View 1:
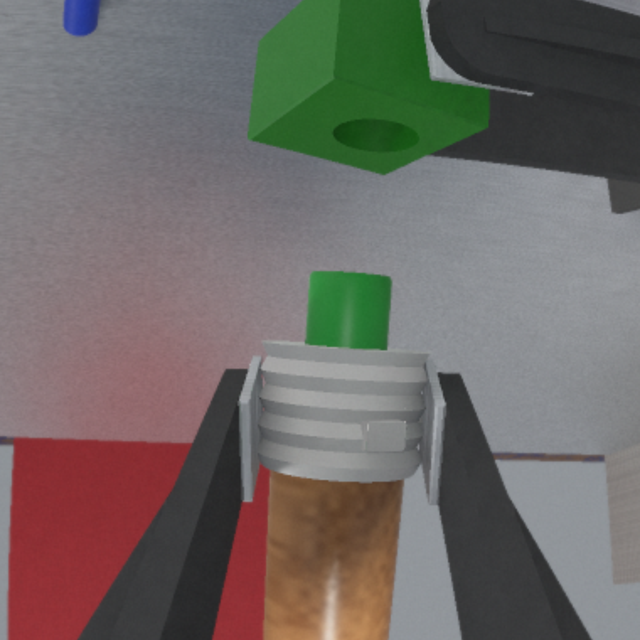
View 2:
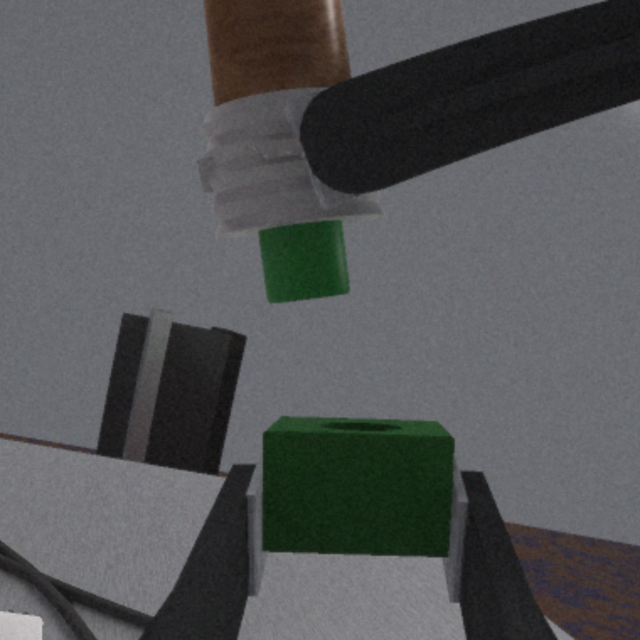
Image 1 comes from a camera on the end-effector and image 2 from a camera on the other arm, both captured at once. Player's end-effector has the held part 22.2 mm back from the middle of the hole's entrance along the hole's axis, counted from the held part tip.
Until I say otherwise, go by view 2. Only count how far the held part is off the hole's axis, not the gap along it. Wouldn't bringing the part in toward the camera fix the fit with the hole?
No
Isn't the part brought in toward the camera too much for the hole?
Yes
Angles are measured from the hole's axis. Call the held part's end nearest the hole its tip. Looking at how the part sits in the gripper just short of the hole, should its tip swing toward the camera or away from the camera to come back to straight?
Its tip should swing 5° toward the camera.
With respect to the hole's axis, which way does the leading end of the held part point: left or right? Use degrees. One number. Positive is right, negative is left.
9
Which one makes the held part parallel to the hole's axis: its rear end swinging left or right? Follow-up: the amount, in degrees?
Right, 9 deg
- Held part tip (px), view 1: (351, 274)
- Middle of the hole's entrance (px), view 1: (376, 136)
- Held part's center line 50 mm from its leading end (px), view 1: (331, 555)
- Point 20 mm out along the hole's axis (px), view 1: (368, 249)
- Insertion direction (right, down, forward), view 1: [0.08, -1.00, 0.06]
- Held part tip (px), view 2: (308, 298)
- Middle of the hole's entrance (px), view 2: (361, 426)
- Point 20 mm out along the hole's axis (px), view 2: (364, 312)
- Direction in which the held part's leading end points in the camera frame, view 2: [0.12, 0.95, 0.27]
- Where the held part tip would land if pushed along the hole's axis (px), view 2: (305, 426)
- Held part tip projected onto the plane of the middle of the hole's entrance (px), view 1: (360, 155)
